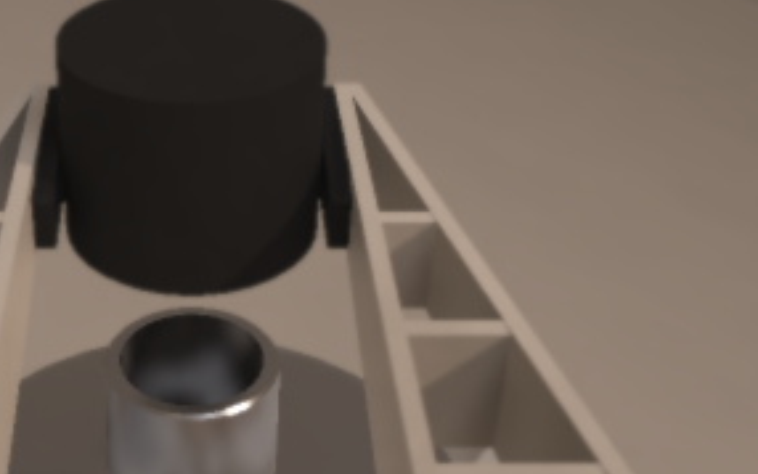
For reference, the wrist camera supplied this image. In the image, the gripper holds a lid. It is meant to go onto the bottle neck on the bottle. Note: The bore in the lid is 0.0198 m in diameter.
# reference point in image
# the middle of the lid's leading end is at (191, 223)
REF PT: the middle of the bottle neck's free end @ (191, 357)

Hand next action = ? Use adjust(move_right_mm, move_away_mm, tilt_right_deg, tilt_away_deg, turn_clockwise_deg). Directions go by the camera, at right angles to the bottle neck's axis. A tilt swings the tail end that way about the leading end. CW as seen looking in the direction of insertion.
adjust(0.0, 0.2, 0, 0, 0)
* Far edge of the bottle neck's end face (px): (191, 305)
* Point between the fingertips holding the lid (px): (191, 108)
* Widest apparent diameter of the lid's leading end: 251 px
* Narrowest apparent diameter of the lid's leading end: 138 px
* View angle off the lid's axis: 57°
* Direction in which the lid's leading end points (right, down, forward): [0.00, 0.86, 0.50]
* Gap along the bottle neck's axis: 16.9 mm
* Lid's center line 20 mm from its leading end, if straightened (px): (191, 39)
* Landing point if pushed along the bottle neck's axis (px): (191, 358)
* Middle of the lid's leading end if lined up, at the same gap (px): (191, 222)
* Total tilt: 0°
